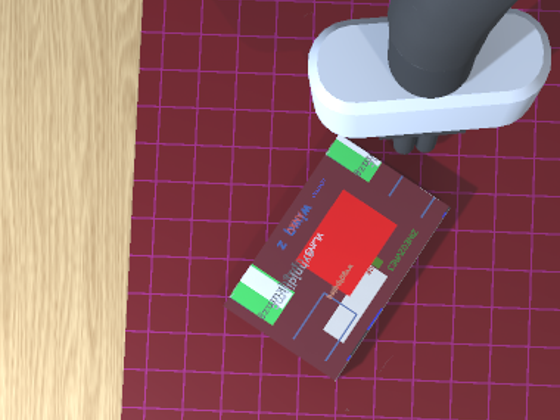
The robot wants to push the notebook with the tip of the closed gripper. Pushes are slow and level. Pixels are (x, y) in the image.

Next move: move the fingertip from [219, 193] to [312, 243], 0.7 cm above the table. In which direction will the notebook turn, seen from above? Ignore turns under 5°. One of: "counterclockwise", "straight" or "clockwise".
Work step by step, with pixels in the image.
In the image, it goes mostly right.
The center of mass is at [337, 257].
The push's line passes through the center of mass.
Pushing right, through the center of mass, slides it with almost no turn.
Answer: straight
